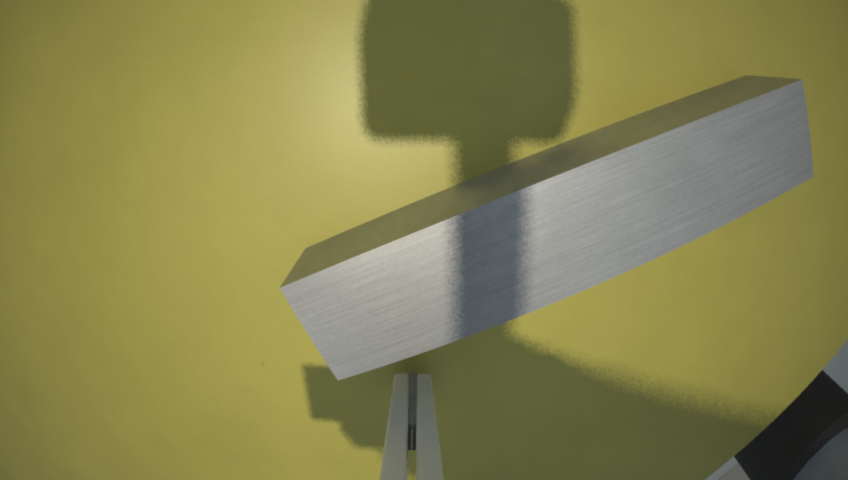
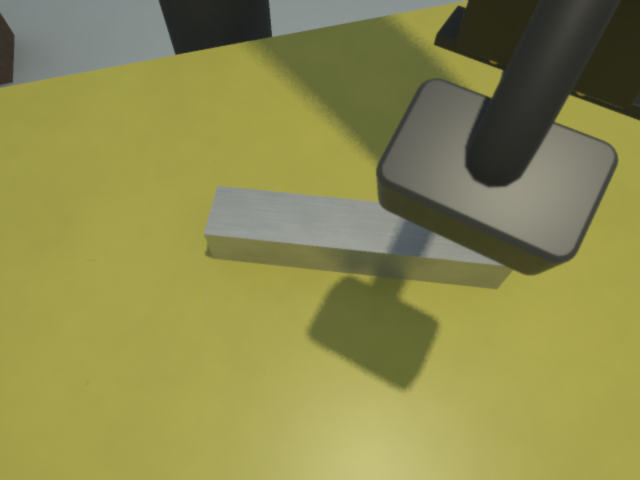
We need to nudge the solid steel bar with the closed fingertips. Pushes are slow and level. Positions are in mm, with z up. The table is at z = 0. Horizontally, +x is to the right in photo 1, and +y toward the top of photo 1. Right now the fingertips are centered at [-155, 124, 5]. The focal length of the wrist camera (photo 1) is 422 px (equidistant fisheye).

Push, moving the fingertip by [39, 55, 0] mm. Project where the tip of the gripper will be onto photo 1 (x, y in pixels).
[552, 222]

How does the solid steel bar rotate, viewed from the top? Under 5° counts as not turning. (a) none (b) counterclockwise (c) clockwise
c

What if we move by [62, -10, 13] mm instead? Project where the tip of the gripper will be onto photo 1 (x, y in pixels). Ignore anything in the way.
[598, 420]
